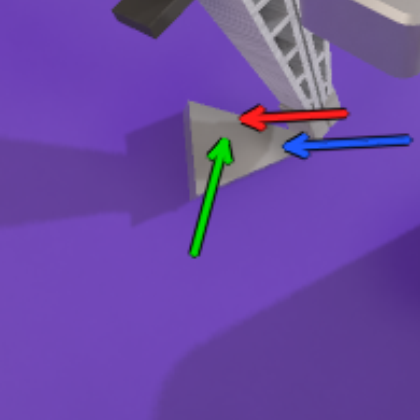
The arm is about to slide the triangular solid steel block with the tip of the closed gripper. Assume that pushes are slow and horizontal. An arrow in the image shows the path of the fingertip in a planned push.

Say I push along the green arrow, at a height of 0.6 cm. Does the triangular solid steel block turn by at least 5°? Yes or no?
Yes
